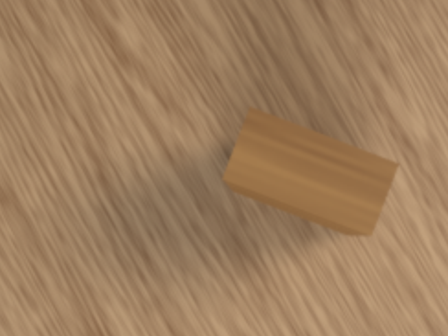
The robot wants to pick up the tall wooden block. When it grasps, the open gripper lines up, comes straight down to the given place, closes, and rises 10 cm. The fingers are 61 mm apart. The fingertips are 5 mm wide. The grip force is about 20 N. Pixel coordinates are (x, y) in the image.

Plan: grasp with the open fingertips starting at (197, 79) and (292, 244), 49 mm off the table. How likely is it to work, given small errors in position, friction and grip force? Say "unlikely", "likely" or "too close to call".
unlikely
